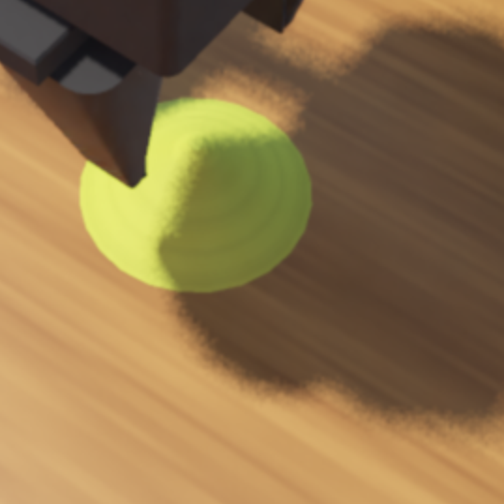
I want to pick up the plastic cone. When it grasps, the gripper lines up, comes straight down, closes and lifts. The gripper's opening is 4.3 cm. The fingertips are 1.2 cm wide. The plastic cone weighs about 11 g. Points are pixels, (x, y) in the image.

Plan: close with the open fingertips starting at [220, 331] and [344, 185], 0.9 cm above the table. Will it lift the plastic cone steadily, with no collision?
No
